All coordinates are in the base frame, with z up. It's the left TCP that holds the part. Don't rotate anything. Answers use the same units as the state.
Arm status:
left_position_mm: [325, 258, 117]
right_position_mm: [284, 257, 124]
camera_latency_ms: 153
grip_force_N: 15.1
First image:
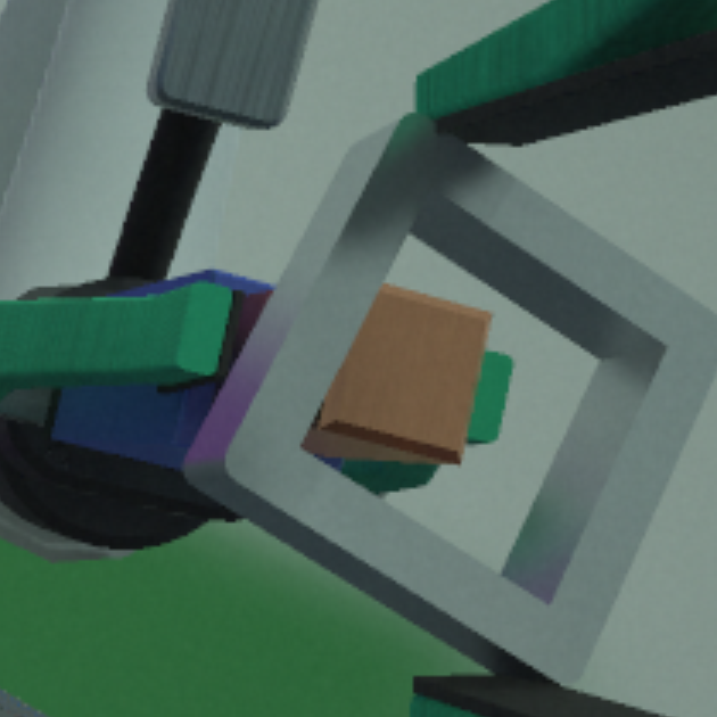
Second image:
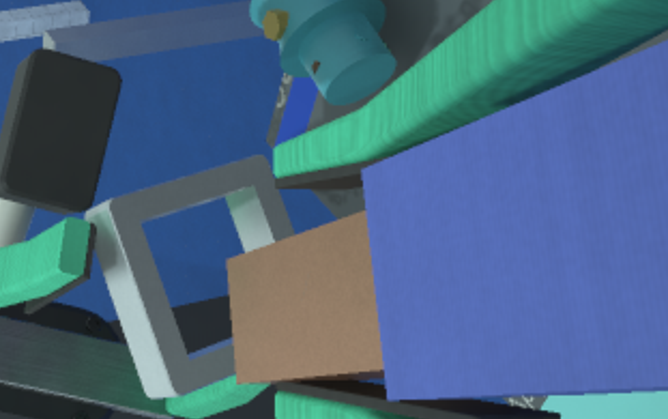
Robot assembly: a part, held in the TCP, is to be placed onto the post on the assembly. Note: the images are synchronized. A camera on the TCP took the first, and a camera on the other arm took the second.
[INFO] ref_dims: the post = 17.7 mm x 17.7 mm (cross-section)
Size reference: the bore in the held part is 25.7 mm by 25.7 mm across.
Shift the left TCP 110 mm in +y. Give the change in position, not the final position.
[0, 110, 0]
